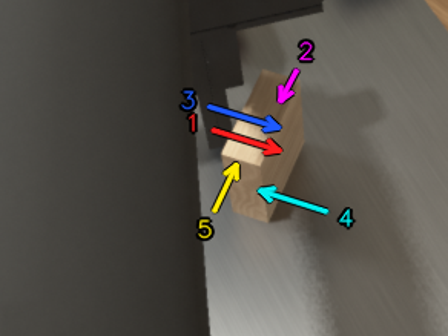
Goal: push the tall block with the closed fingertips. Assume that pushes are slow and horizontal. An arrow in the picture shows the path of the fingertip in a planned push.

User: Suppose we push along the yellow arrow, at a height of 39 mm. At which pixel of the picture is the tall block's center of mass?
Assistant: (265, 147)

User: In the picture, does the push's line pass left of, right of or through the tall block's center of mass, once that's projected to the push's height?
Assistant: Left of it

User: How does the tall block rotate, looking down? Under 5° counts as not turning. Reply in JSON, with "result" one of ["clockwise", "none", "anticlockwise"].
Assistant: {"result": "clockwise"}
